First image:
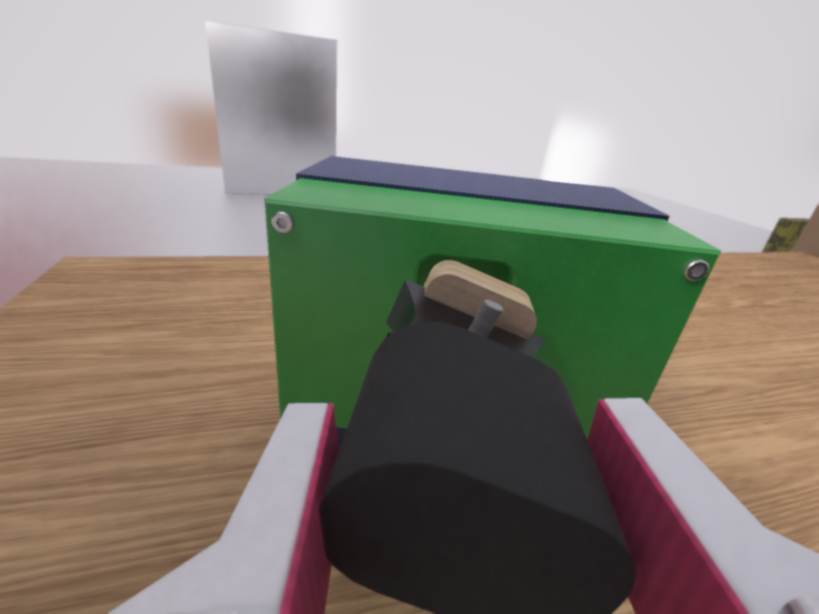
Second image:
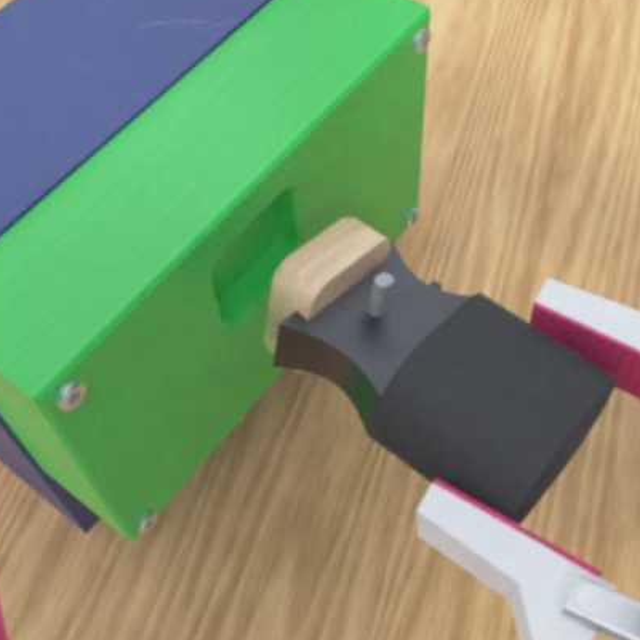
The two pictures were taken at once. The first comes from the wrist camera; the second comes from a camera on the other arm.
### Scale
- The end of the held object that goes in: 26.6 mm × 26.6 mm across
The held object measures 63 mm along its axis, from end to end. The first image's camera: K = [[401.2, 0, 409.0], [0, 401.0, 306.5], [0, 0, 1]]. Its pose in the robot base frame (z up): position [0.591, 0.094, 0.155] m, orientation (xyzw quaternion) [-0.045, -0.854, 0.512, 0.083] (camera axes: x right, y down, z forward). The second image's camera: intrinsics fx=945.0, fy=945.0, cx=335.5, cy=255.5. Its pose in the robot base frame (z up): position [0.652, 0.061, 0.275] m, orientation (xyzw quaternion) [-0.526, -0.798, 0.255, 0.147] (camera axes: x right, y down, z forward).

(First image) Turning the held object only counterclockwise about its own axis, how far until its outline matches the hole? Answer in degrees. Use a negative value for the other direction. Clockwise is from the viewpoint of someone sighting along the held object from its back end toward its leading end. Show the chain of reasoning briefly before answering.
Across its leading end, its midline runs from (420, 297) to (508, 335)
Matched to the hole, that would run from (416, 310) to (513, 323)
So it's rolled about 17° clockwise
So: 17
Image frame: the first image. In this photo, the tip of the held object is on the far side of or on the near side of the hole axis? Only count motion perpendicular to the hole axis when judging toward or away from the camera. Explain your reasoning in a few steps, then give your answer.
The first image: leading end at (464, 316), hole at (460, 304)
The second image: leading end at (307, 281), hole at (260, 259)
Let g be the gap along the axis, d the offset away from the first image's camera, and s the offset to the right in the first image
s ≈ 0.8 mm
In the first image it looks 3.4 mm out along the axis: 0.45 g + 0.89 d - 0.01 s = 3.4
In the second image it looks 10.9 mm out along the axis: 0.91 g + 0.42 d + 0.08 s = 10.9
Solving: g = 13.2 mm, d = -2.9 mm
So: near side
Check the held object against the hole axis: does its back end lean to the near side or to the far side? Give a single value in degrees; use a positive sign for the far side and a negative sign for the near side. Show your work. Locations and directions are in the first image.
If it were straight, the held object would be seen about 29° from end-on
It's seen about 28° from end-on
Its back end leans 29 - 28 = 1° to the near side, so its leading end points to the far side
So: -1
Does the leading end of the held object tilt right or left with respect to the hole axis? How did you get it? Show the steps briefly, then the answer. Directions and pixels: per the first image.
Leading end at (464, 316)
50 mm back along its center line: (468, 473)
If it were straight, that would be at (482, 477)
The difference has a component of 13.1 px left
At about 6.77 px/mm, that's 13.1 / 6.77 = 1.9 mm
Its back end leans asin(1.9 / 50) = 2° that way, so its leading end points right
So: right
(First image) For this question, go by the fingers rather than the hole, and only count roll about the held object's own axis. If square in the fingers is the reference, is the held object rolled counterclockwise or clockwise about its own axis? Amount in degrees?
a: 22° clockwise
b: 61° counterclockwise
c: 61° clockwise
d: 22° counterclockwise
a
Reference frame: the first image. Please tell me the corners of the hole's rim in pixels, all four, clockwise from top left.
(419, 255), (517, 266), (497, 348), (410, 337)
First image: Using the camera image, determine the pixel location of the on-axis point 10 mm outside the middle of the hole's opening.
(462, 320)
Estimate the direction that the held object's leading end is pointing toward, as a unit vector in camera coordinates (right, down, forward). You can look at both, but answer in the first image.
[0.11, -0.44, 0.89]
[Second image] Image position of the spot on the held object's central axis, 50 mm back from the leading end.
(505, 416)
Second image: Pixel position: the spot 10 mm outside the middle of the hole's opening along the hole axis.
(296, 281)
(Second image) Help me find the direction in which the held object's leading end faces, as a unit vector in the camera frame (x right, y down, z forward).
[-0.77, -0.51, 0.39]
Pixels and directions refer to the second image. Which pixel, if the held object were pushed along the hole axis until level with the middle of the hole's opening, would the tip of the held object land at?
(259, 251)
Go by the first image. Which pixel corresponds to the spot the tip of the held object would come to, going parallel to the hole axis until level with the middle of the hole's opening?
(462, 294)
